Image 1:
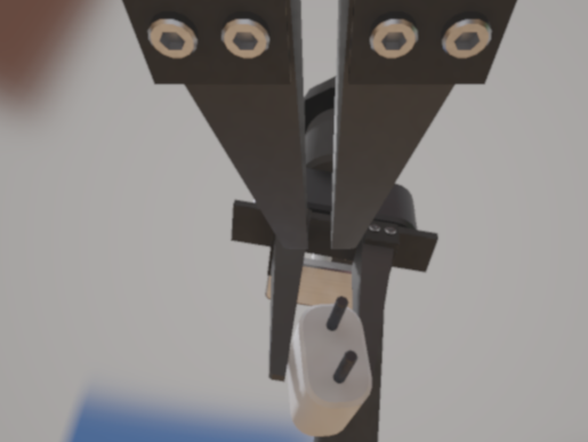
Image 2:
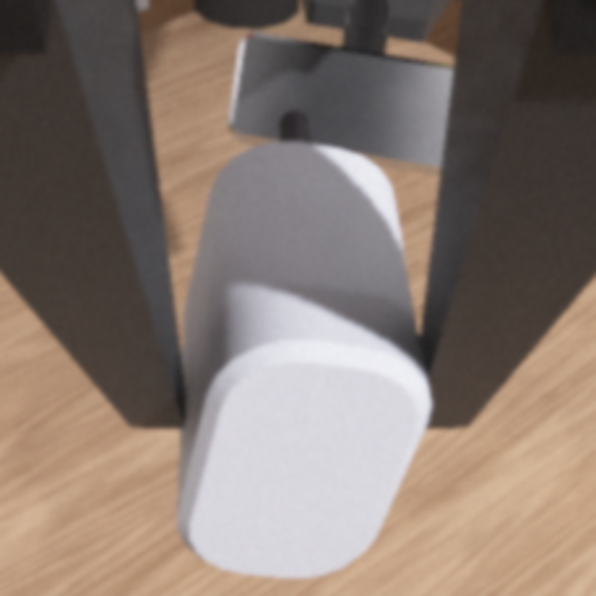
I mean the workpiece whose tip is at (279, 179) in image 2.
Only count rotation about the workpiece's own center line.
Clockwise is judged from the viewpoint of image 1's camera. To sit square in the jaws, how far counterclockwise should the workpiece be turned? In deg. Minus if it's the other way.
-13
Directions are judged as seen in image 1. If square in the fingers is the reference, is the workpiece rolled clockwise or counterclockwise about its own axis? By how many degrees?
Counterclockwise, 13 degrees
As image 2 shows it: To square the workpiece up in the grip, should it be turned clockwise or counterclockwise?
Counterclockwise
